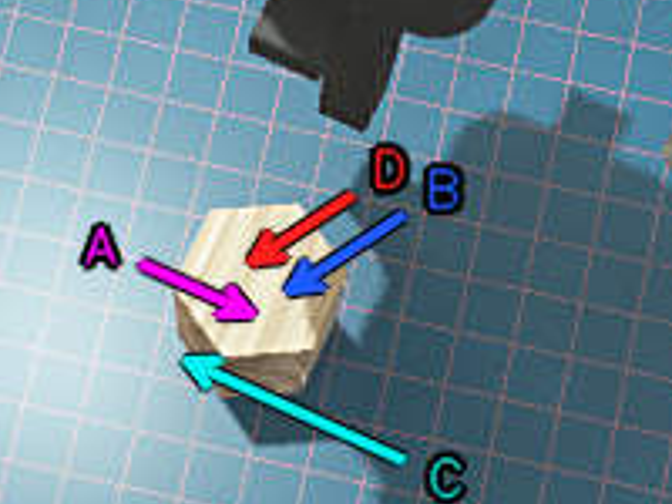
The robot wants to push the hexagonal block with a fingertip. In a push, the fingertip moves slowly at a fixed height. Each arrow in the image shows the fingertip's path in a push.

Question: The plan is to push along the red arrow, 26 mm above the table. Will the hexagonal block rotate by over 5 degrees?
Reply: Yes
